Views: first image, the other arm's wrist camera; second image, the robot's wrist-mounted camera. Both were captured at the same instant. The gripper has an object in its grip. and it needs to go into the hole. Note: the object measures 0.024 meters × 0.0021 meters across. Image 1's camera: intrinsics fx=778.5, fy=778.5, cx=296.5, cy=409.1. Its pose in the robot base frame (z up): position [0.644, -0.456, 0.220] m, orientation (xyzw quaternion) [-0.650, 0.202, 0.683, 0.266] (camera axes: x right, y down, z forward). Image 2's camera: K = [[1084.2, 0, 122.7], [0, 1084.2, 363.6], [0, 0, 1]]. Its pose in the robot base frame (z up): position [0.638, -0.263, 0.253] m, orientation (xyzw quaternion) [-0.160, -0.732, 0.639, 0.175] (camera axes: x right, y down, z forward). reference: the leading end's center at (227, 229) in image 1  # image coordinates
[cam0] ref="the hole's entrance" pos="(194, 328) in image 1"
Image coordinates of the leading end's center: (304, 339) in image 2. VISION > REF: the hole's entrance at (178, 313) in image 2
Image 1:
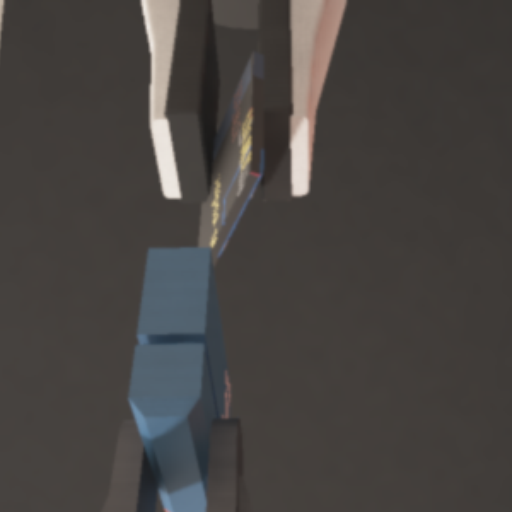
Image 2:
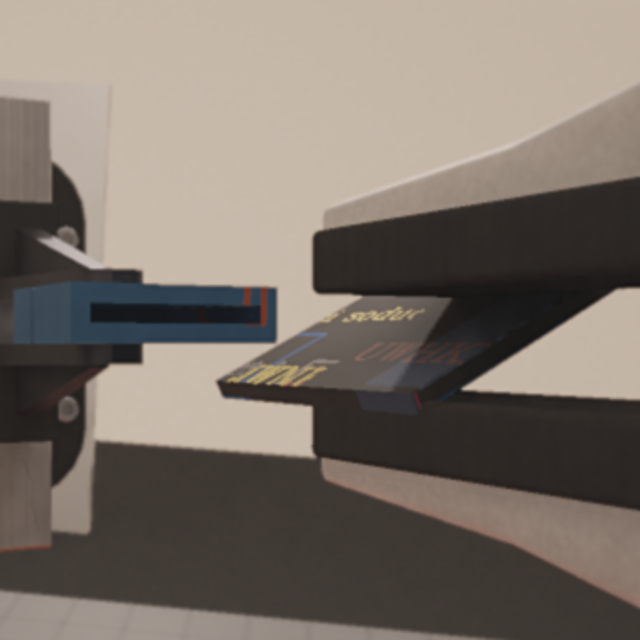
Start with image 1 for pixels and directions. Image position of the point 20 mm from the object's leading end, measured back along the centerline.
(231, 151)

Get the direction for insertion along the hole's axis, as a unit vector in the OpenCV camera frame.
[0.02, 0.82, -0.58]

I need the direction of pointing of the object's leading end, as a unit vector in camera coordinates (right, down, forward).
[0.02, 0.82, -0.58]

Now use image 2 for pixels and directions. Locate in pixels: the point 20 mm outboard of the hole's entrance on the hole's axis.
(260, 309)

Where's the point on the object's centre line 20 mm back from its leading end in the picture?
(425, 338)

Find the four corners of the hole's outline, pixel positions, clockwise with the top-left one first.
(90, 302), (260, 305), (260, 324), (90, 322)

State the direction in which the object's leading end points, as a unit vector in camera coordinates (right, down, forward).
[-0.41, -0.02, 0.91]

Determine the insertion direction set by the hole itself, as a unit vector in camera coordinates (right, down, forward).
[-0.41, -0.02, 0.91]

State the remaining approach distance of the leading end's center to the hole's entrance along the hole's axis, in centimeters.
2.36 cm

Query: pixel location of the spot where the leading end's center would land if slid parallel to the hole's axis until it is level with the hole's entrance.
(202, 340)

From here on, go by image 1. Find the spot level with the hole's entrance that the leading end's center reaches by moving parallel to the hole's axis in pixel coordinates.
(221, 344)

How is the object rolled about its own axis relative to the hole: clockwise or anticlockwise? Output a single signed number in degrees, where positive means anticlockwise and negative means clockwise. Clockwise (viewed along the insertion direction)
26

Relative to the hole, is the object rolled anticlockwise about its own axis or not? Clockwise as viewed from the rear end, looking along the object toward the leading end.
yes

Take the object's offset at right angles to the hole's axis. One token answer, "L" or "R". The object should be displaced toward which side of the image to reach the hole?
L

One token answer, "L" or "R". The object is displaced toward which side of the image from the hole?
R

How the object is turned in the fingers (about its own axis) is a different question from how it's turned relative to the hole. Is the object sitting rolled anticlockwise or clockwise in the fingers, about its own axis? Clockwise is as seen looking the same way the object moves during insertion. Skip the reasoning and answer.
anticlockwise

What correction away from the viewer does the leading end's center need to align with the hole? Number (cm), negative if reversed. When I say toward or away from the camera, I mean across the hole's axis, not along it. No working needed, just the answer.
-0.30

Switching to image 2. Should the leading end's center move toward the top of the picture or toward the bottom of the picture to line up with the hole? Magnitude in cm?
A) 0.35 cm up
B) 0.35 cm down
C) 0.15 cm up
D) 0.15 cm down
A

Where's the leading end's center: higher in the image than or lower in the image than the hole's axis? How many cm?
0.35 cm lower
